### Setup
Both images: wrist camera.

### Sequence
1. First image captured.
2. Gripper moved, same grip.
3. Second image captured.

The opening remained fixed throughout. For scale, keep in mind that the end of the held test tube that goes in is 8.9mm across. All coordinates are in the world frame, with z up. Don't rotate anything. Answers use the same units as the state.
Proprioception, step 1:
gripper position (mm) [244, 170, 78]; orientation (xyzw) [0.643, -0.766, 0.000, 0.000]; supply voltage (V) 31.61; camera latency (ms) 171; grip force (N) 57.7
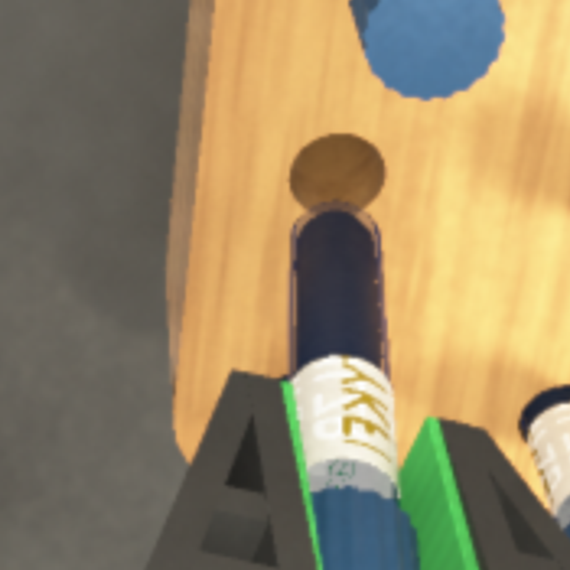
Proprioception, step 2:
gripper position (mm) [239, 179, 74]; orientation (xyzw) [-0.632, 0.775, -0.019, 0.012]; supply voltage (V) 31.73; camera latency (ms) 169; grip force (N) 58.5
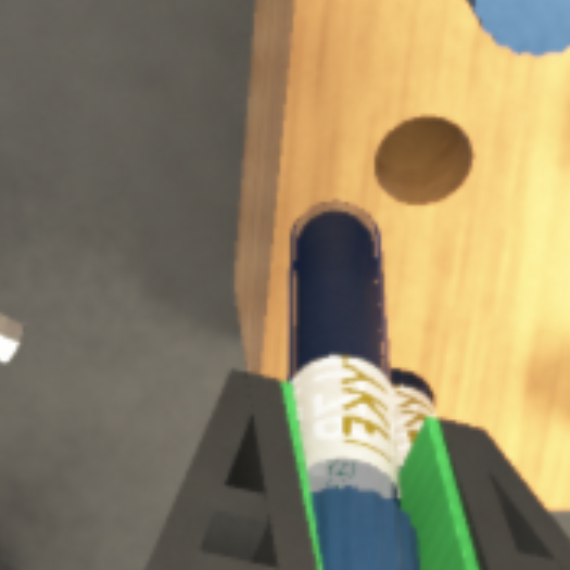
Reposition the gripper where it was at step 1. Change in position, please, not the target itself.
[5, -9, 4]

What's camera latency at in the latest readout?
169 ms

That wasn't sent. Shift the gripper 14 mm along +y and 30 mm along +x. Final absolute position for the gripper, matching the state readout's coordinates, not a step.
[269, 193, 74]
